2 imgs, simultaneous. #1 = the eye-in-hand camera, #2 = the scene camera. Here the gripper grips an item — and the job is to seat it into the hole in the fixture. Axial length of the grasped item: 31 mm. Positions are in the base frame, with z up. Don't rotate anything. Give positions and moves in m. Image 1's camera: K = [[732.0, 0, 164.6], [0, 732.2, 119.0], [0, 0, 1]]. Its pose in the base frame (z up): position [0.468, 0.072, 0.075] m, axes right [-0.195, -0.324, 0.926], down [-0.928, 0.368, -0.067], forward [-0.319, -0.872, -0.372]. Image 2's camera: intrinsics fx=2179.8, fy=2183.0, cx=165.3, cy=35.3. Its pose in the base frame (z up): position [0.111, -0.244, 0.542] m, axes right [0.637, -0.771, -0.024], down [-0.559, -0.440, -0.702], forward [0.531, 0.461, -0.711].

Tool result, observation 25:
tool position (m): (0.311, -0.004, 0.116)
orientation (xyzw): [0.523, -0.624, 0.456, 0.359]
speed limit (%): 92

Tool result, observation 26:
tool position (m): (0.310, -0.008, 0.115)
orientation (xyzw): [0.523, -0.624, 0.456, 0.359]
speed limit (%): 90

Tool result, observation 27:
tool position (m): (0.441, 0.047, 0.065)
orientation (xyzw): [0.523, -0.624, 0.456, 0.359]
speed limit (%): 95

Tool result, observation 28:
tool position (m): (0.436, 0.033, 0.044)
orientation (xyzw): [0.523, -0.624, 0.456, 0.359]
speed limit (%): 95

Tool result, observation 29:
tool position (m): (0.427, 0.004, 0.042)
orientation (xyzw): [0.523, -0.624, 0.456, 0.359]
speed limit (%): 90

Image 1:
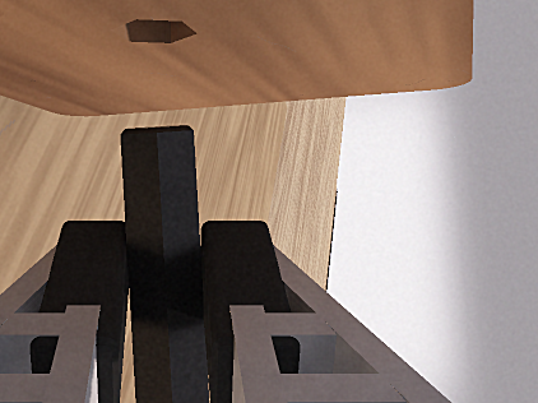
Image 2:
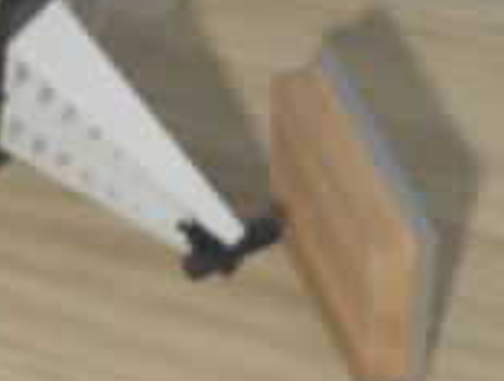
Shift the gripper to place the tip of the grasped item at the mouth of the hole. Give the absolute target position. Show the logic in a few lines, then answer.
Now at (0.427, 0.004, 0.042)
Move by (0.009, -0.005, 0.000)
x: 0.427 + 0.009 = 0.436
y: 0.004 - 0.005 = -0.001
z: 0.042 + 0.000 = 0.042
Answer: (0.436, -0.001, 0.042)
